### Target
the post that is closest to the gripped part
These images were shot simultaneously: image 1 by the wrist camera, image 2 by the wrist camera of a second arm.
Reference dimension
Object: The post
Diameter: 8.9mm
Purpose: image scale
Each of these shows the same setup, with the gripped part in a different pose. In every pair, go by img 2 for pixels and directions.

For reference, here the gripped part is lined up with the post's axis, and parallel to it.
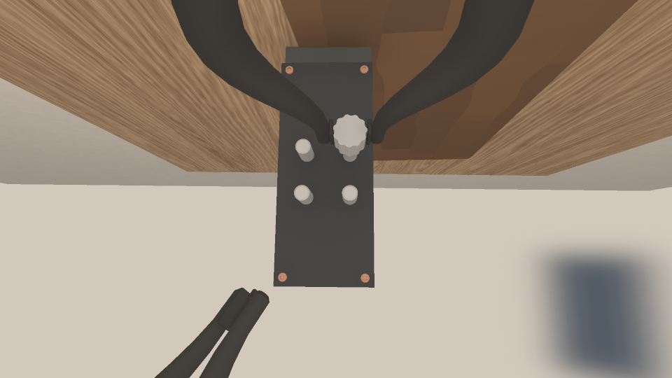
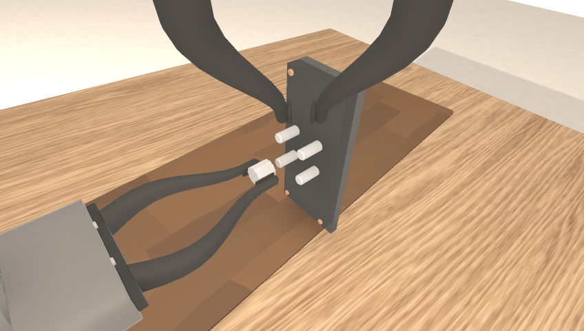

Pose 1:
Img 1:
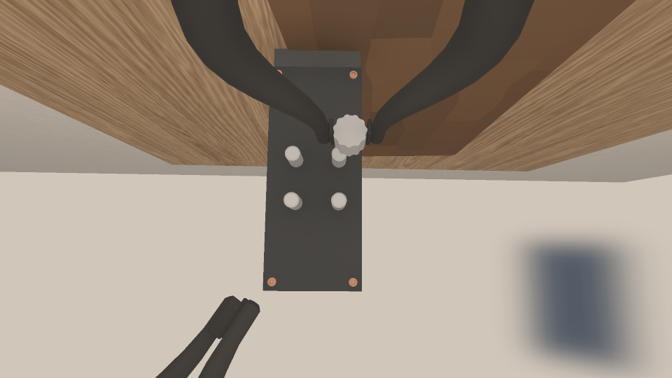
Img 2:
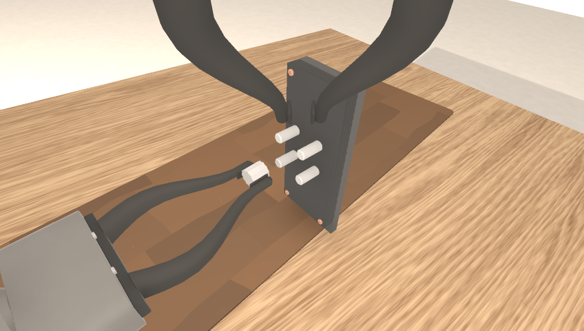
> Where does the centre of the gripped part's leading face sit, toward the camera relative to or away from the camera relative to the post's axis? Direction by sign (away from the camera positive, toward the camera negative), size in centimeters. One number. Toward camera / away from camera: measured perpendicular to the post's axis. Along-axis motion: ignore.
0.69
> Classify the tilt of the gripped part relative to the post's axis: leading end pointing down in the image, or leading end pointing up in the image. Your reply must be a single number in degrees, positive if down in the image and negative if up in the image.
-3.0
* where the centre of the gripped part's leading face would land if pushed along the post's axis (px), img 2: x=273, y=163

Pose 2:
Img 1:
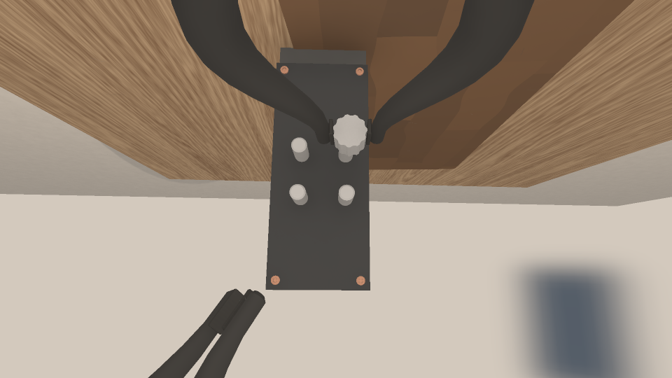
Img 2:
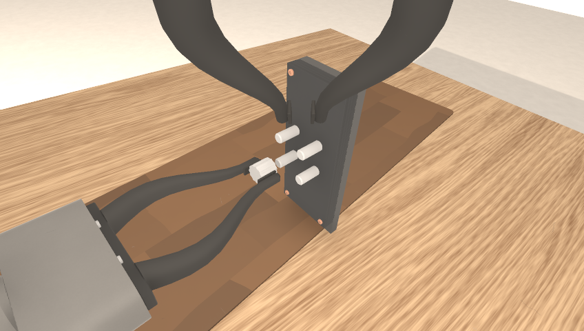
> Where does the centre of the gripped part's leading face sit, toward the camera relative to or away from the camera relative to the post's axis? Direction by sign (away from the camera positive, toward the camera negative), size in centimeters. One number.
0.09
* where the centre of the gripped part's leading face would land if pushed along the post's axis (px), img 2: x=276, y=162
